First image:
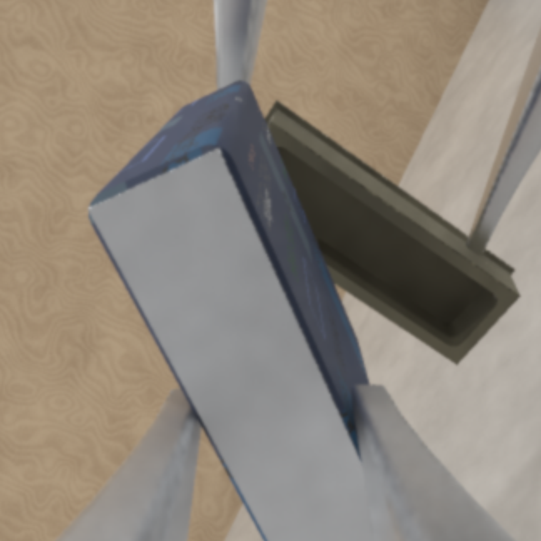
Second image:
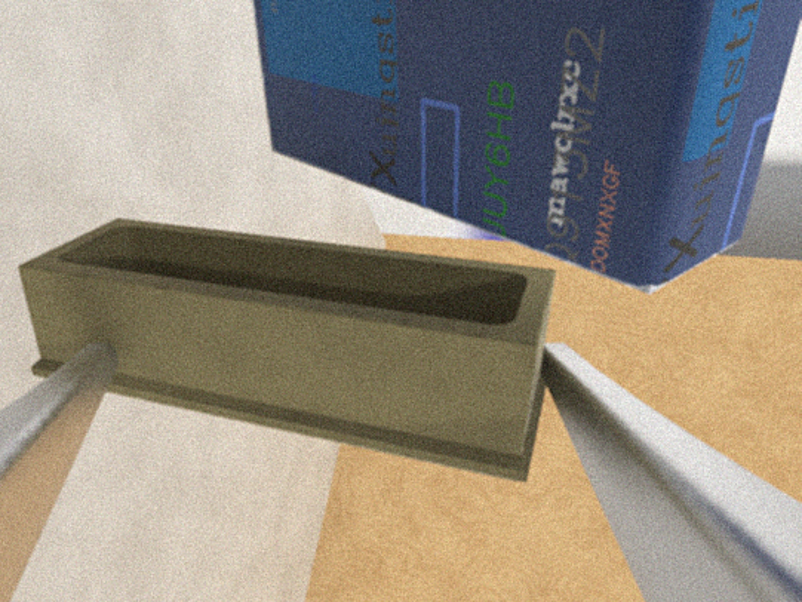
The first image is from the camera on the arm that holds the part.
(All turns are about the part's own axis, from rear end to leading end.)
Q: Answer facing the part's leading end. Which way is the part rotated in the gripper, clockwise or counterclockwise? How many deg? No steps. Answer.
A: Clockwise, 23°
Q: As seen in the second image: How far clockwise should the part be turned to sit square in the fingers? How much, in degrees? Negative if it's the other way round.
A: +23
